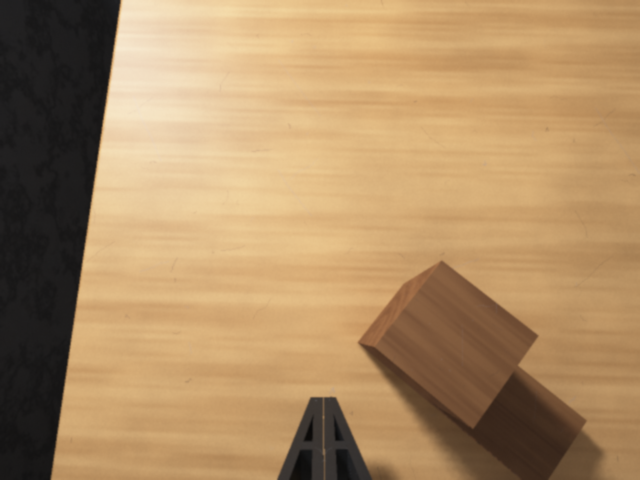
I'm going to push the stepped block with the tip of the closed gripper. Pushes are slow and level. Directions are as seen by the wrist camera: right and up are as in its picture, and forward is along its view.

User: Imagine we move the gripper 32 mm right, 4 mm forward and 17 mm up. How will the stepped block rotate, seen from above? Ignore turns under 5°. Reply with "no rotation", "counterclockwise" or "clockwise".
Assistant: clockwise

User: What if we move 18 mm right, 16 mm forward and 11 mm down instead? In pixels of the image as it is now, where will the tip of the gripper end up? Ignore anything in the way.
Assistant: (367, 420)

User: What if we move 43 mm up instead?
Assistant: (322, 293)
